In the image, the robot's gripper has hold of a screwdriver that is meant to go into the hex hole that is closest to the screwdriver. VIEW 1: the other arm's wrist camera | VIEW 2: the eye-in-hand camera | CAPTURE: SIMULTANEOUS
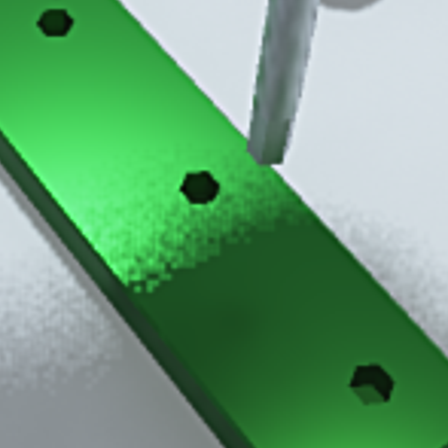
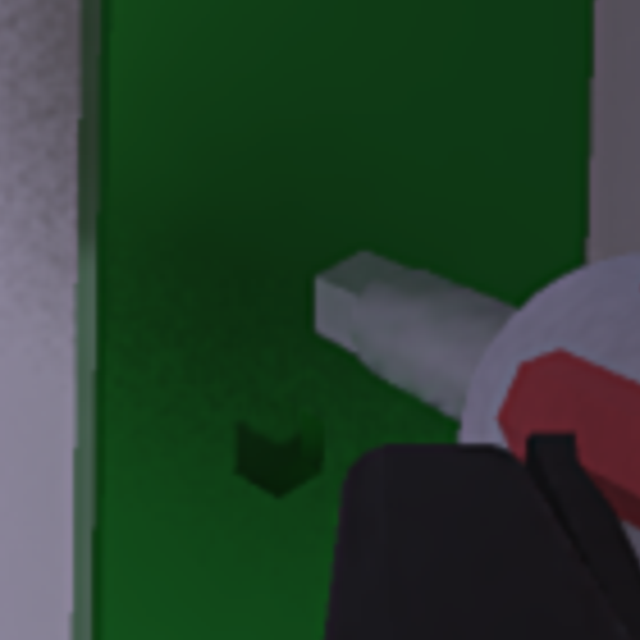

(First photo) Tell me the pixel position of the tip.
(267, 150)

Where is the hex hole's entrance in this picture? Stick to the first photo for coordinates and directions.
(199, 187)

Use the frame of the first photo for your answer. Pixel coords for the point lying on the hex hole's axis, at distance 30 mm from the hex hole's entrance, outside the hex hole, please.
(213, 55)

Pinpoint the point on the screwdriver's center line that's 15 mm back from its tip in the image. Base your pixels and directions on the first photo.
(280, 76)

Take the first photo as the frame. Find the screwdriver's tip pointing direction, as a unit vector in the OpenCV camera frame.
[-0.02, 0.64, 0.76]

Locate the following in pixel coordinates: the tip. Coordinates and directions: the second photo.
(361, 303)

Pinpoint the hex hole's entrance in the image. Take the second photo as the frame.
(279, 447)

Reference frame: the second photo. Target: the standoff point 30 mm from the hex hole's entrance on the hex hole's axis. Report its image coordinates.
(405, 540)

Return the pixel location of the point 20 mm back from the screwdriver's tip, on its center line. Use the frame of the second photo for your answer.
(459, 351)

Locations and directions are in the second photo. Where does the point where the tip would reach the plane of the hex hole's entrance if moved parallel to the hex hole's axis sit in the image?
(273, 261)

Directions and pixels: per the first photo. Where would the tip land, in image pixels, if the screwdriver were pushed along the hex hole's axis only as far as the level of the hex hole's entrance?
(252, 241)

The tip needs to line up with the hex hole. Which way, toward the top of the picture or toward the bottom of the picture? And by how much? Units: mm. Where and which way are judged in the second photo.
10 mm down

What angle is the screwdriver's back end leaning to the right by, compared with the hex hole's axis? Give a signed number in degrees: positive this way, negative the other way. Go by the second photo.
-1
